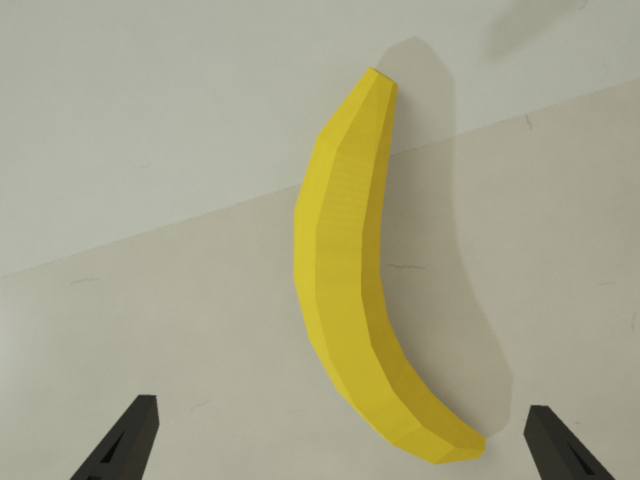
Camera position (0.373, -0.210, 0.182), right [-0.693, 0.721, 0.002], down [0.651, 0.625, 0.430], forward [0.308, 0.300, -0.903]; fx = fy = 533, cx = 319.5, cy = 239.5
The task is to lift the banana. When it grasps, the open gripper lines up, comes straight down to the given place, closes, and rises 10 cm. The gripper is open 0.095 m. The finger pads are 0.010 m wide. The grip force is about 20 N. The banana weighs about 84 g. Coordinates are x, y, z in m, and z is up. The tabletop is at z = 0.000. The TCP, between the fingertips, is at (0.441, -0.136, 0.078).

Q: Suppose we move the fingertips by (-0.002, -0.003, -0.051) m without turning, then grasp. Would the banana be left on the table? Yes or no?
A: Yes

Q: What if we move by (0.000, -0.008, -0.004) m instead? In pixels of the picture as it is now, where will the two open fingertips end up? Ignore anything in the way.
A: (137, 383) and (503, 393)

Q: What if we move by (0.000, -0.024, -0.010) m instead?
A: (92, 334) and (458, 344)
